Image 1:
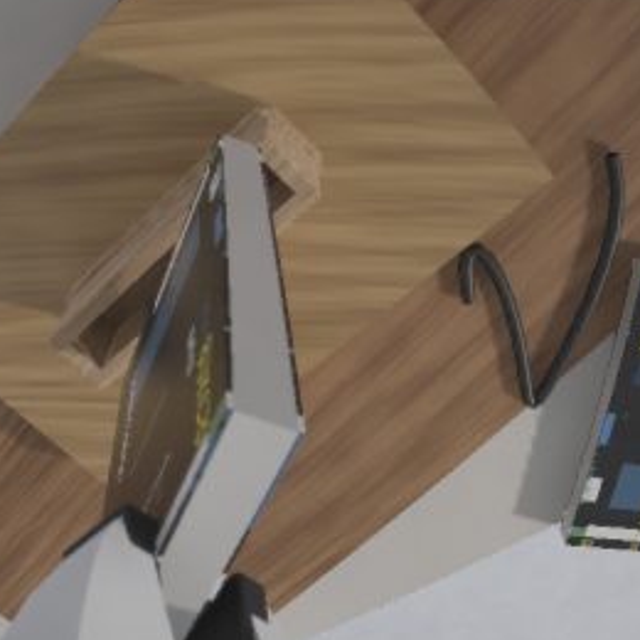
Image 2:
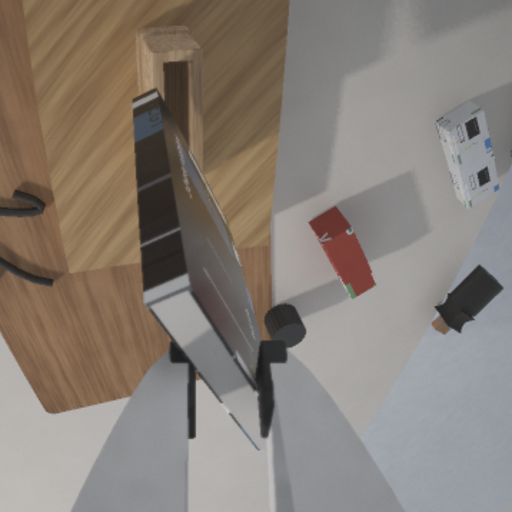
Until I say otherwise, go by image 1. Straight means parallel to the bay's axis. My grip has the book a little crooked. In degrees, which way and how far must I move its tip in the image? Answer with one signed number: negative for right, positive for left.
-5°
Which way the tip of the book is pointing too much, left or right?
It points too much to the left.
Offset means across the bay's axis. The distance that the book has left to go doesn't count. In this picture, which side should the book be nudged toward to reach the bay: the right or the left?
It should be nudged toward the left.
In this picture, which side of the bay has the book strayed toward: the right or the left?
It has strayed toward the right.
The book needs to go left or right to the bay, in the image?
Left
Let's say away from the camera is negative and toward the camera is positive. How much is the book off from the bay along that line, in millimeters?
+6 mm
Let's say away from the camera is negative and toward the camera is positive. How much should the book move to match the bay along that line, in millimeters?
-6 mm
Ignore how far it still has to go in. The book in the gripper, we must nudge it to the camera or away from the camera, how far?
Away from the camera, 6 mm.
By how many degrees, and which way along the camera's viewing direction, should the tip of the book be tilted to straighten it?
2° away from the camera
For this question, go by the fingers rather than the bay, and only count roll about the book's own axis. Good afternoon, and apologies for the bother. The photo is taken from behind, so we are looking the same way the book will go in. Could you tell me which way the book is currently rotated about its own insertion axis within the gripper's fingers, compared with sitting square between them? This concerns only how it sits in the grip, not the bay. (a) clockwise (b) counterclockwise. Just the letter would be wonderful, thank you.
b
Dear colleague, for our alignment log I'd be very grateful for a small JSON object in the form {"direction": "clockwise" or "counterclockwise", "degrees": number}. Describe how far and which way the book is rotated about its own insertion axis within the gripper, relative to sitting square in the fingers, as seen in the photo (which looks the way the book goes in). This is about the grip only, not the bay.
{"direction": "counterclockwise", "degrees": 24}
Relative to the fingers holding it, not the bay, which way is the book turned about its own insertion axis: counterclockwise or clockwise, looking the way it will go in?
Counterclockwise
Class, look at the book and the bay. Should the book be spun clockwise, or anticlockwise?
clockwise
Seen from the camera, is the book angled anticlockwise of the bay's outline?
Yes
